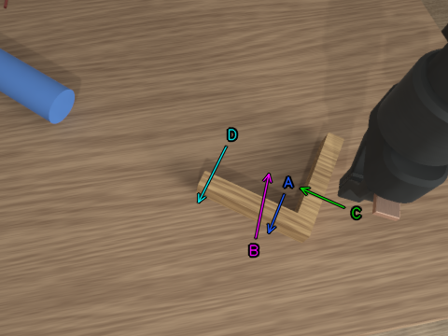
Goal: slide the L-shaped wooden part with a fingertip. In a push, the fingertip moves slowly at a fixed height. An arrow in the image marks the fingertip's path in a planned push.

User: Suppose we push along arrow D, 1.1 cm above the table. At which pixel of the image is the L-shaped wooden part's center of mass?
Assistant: (283, 193)

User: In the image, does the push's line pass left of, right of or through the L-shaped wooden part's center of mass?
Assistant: Left of it

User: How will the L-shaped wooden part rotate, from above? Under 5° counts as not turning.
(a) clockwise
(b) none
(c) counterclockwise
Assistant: c
